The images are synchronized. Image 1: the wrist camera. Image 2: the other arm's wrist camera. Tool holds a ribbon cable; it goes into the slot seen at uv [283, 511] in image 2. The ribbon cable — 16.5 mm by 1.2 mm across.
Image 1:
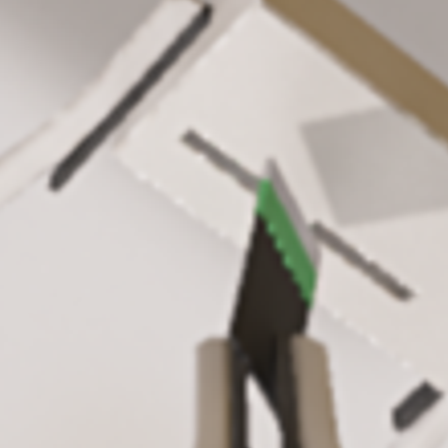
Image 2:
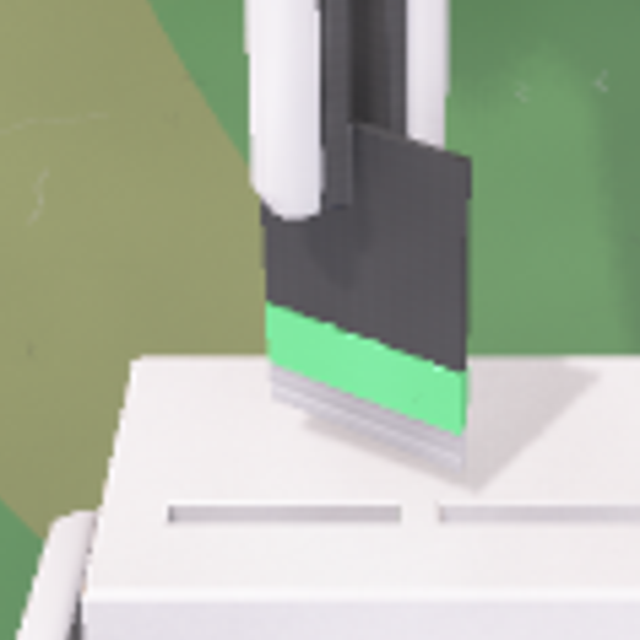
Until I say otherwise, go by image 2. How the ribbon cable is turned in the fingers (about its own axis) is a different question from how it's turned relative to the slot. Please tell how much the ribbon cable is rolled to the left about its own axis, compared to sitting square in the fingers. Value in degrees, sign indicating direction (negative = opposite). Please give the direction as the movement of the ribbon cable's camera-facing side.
-24

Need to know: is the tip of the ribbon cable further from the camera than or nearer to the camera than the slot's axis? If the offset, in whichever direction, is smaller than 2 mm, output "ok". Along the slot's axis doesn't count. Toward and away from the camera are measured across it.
further

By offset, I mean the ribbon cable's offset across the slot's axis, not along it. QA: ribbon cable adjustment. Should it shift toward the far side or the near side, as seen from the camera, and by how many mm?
Near side, 3.3 mm

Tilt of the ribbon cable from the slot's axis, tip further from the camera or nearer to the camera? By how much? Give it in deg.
8° further

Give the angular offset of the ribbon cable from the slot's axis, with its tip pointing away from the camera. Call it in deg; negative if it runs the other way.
8

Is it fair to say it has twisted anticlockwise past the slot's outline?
No

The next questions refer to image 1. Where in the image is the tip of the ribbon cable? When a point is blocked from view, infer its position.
(294, 207)

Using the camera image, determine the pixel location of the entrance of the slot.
(239, 174)

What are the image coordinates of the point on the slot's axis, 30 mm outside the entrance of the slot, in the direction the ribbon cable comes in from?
(219, 327)

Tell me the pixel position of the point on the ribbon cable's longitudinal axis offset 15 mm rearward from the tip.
(277, 292)

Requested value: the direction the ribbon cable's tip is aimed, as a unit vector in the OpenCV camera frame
[0.19, -0.58, 0.79]

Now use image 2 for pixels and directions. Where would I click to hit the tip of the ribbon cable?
(366, 430)

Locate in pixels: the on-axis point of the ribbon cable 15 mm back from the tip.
(363, 284)

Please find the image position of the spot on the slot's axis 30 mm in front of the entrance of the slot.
(268, 172)

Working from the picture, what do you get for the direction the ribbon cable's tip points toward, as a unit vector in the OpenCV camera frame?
[0.00, 0.80, 0.59]

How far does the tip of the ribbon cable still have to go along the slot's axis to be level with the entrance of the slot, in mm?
5.0 mm

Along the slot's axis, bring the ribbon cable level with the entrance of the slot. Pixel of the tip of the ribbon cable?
(367, 480)

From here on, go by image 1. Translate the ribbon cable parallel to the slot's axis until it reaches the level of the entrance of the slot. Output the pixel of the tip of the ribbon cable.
(296, 184)

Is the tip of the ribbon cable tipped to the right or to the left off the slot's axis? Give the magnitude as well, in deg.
5° right
